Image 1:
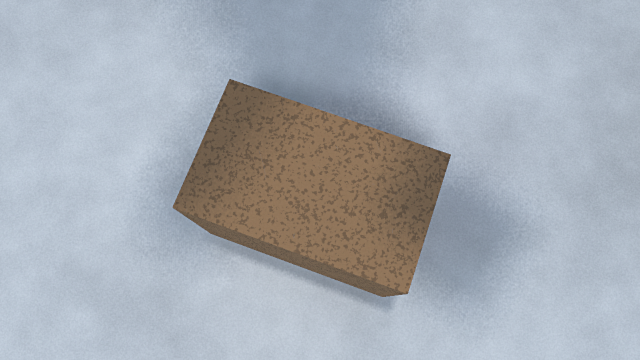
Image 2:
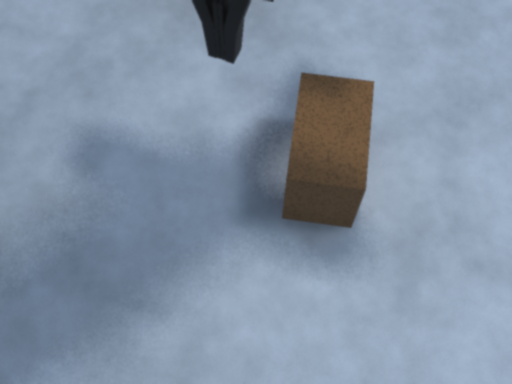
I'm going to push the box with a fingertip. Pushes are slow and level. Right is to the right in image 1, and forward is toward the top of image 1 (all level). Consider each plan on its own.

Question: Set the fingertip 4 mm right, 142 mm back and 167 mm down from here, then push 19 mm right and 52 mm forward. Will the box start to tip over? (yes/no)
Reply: no

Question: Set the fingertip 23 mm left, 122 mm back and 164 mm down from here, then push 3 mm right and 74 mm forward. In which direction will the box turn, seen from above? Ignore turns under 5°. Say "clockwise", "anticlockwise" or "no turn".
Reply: clockwise

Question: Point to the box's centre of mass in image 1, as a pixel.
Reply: (314, 199)

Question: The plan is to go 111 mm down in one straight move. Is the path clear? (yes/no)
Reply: yes

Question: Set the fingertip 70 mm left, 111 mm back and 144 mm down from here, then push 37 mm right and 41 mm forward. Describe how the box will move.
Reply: It slides, and turns clockwise by about 20° (seen from above).

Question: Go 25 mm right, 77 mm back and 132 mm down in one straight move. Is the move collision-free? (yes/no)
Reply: no

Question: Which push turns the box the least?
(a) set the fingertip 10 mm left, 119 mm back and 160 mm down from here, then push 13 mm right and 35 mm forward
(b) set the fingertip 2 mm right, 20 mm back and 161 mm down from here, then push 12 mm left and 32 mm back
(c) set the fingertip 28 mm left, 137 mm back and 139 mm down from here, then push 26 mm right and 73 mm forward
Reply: (a)

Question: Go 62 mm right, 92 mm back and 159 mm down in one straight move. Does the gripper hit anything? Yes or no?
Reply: Yes

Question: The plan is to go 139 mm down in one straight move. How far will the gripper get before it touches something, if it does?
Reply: All the way

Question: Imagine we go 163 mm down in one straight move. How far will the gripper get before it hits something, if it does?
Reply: All the way
